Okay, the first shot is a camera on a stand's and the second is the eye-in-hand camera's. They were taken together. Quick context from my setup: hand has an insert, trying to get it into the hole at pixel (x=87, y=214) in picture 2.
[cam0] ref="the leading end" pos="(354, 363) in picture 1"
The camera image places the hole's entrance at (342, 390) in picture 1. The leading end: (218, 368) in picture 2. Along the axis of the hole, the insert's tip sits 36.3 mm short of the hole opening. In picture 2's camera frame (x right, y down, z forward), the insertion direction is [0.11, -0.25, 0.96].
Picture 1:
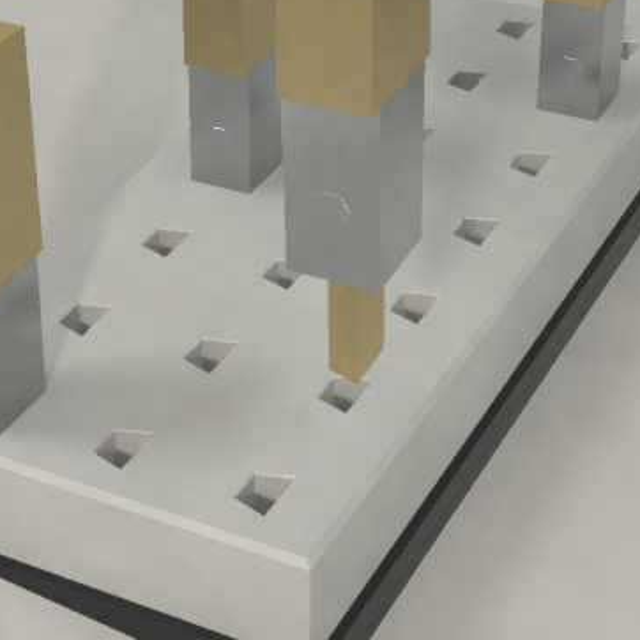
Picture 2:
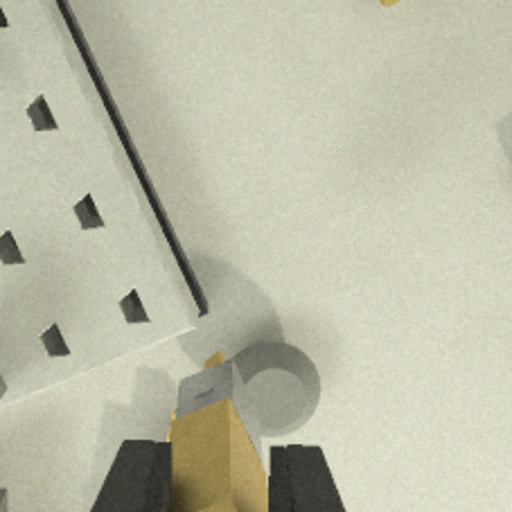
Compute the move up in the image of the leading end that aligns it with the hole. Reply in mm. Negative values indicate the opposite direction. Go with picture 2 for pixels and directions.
+28.7
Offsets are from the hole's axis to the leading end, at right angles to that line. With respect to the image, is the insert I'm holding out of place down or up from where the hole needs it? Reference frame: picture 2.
down
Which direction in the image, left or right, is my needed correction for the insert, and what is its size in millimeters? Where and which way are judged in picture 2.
Left, 35.7 mm
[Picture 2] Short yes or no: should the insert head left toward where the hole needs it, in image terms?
Yes
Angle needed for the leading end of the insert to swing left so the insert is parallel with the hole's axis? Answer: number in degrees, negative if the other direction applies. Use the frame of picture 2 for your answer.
-1
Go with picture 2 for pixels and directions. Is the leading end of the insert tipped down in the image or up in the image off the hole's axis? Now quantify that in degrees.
Up, 2°
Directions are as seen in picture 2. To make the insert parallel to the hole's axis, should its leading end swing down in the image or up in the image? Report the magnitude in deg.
Down, 2°
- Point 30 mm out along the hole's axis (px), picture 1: (344, 226)
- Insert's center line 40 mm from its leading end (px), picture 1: (354, 89)
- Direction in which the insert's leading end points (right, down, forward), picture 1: [0.05, 0.88, 0.48]
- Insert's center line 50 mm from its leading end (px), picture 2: (219, 467)
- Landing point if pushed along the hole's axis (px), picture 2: (221, 323)
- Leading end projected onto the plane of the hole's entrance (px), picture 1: (350, 583)
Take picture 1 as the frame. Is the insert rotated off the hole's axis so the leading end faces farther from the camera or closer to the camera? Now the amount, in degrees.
Farther, 2°
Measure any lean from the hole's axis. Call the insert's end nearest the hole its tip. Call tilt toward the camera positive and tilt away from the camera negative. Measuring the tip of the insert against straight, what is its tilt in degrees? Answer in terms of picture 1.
-2°
